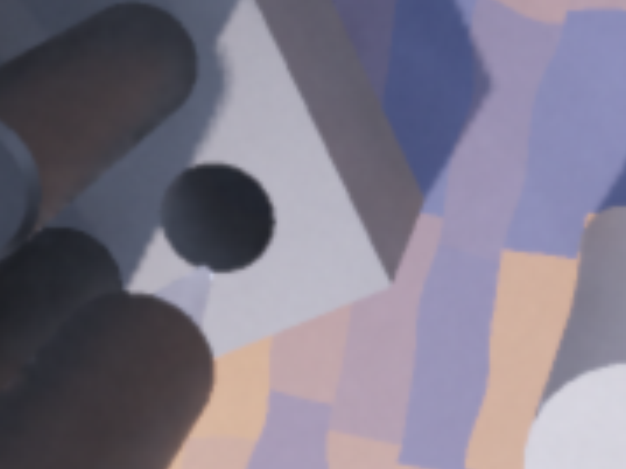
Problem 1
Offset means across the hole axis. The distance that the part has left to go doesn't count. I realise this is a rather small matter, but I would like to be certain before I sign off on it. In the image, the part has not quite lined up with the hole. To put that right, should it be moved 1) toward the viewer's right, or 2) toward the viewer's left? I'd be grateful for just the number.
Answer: 2
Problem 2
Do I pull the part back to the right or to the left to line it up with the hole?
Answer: left
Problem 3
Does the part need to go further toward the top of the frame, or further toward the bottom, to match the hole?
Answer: Further toward the bottom
